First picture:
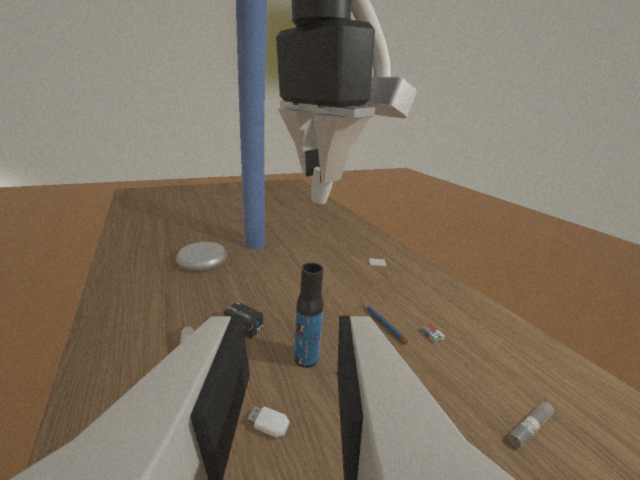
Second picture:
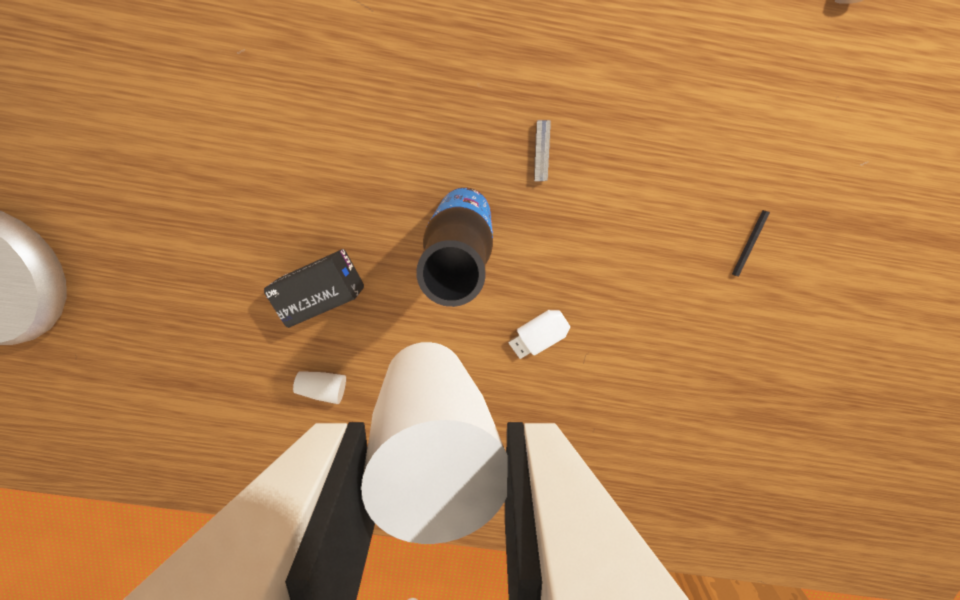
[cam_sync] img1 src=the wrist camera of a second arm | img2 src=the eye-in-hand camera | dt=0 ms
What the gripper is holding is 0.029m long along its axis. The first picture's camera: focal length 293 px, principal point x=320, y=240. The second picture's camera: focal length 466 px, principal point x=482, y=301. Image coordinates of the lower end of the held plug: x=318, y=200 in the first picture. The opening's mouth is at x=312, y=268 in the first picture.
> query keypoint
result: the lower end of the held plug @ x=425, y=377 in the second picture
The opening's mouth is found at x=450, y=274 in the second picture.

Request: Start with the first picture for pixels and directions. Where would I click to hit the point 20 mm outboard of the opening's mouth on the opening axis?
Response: x=313, y=251

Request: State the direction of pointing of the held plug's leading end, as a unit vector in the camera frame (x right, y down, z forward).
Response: [-0.18, 0.82, 0.55]

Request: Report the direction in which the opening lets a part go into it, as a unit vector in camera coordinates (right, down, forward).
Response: [-0.07, 0.90, 0.44]

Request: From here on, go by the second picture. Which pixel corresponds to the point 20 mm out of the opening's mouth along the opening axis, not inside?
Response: x=446, y=293

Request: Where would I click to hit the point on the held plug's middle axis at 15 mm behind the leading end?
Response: x=430, y=422

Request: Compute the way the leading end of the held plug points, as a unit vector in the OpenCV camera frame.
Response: [-0.17, -0.32, 0.93]

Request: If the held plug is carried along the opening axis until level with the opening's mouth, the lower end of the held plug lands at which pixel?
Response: x=450, y=269

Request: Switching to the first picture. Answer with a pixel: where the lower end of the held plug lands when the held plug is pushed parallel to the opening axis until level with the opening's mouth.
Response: x=313, y=267

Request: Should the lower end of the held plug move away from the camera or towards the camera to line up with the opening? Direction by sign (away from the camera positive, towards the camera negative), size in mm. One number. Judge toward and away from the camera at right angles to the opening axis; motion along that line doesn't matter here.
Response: -1.0

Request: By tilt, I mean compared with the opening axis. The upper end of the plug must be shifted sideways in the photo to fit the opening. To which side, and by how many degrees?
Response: Left, 6.6°

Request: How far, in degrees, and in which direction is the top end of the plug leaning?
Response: 6.6° to the right

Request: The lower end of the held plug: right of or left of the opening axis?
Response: Right

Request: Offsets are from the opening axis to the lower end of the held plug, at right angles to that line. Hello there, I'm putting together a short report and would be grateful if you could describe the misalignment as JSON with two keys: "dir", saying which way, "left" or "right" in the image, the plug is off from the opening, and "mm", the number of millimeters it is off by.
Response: {"dir": "right", "mm": 1.3}

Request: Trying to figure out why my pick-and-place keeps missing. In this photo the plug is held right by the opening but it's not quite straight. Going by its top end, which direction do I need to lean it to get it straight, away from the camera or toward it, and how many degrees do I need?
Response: Away from the camera, 7.5°

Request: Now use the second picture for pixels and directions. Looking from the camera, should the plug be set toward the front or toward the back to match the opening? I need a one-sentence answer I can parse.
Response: It should be set toward the back.
